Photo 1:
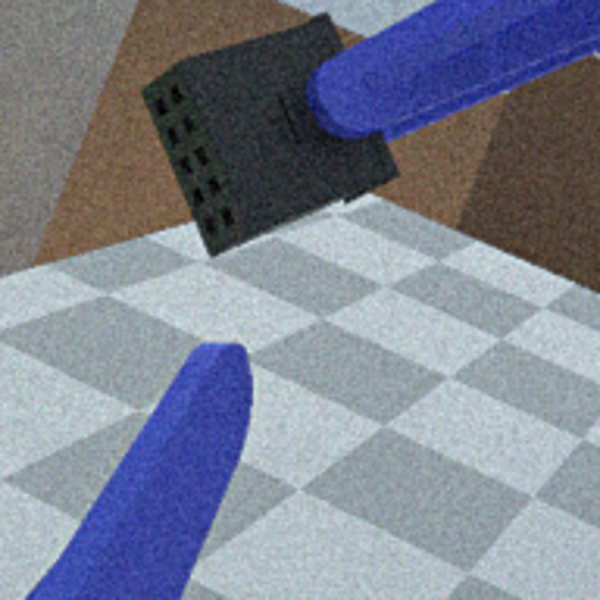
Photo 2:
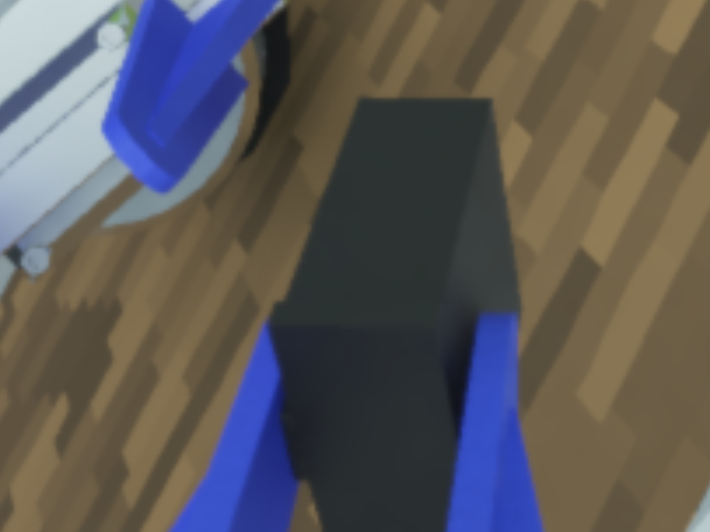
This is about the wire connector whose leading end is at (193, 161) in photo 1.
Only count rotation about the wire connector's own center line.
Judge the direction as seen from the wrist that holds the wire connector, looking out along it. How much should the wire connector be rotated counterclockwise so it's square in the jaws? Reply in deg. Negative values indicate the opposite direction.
-4
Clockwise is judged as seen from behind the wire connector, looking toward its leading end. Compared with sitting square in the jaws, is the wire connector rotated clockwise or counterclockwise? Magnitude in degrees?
Counterclockwise, 4°
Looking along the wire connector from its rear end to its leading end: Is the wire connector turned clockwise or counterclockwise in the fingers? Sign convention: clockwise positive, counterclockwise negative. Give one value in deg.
-4
